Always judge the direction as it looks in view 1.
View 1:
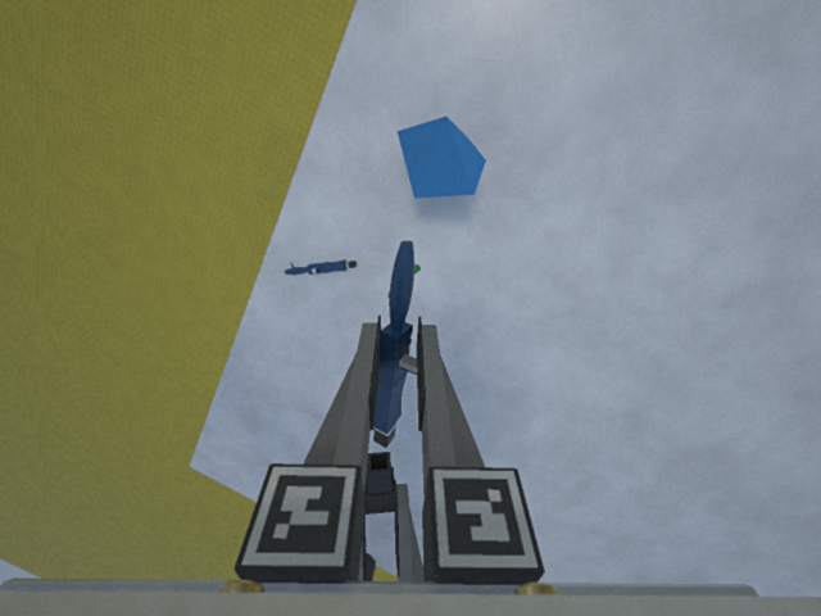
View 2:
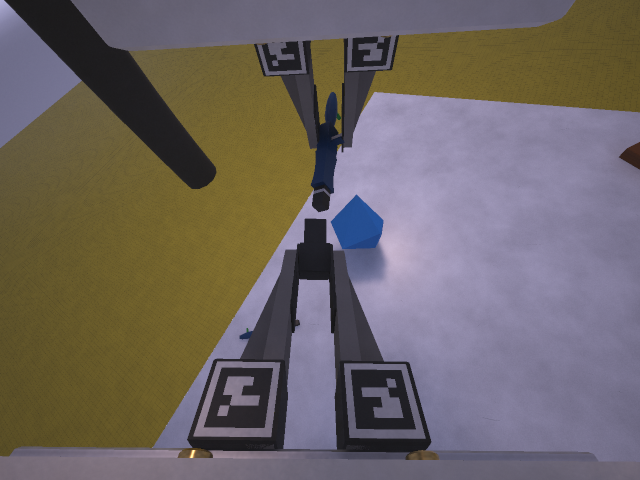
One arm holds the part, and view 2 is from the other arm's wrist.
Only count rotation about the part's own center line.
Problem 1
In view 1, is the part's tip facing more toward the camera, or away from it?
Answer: away
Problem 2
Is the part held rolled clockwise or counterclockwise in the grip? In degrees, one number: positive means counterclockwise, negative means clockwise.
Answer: -29
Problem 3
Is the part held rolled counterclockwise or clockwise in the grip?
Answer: clockwise
